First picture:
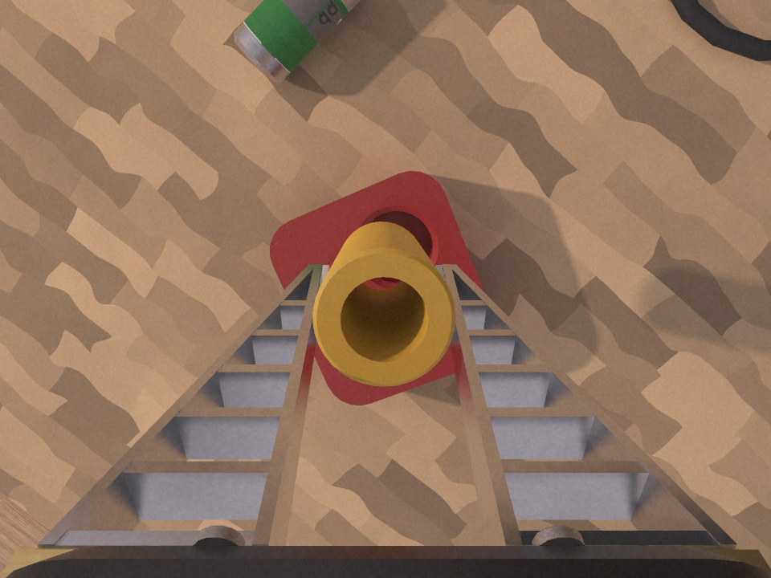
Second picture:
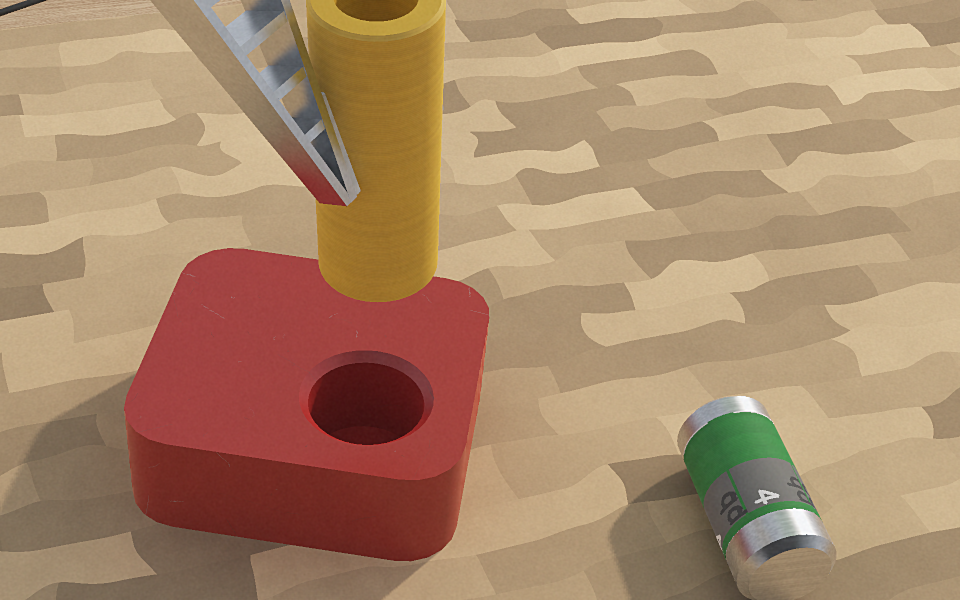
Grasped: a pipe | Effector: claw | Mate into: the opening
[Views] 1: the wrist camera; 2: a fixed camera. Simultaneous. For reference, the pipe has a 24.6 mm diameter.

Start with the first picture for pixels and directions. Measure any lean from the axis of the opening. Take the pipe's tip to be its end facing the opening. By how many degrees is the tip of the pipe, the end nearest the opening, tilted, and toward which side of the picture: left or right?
5° to the left
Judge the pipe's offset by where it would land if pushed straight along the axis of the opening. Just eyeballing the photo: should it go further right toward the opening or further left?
It should go further right.
